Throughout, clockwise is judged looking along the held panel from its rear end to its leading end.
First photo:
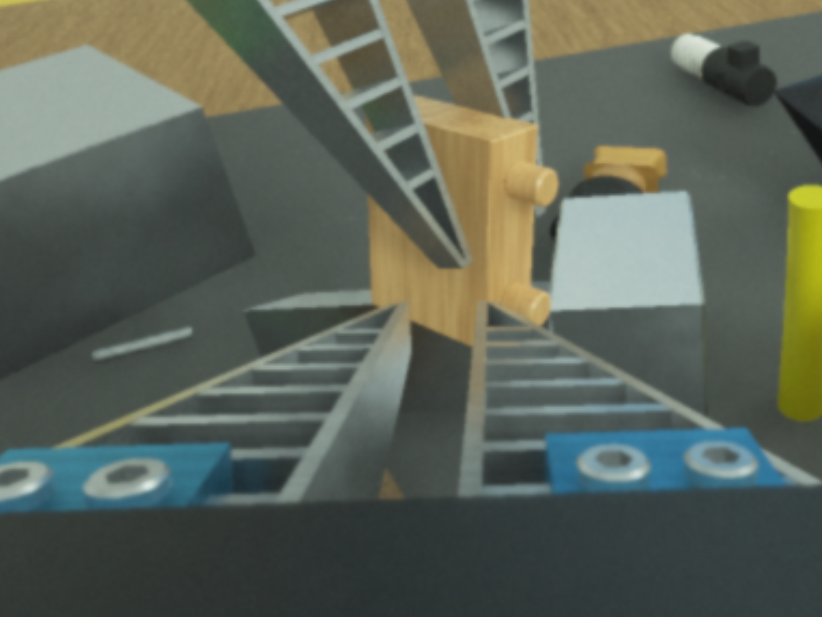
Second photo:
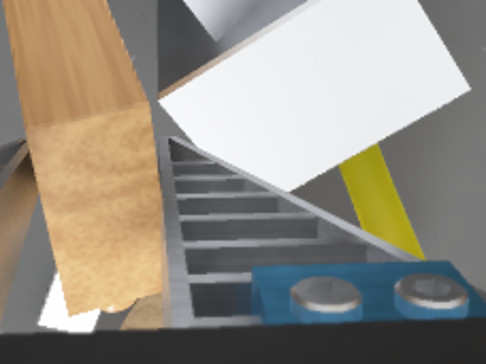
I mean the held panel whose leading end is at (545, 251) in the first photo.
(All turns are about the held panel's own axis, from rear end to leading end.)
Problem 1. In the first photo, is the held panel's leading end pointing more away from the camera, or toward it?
Toward
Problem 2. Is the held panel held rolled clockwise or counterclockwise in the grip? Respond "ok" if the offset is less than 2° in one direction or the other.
Counterclockwise
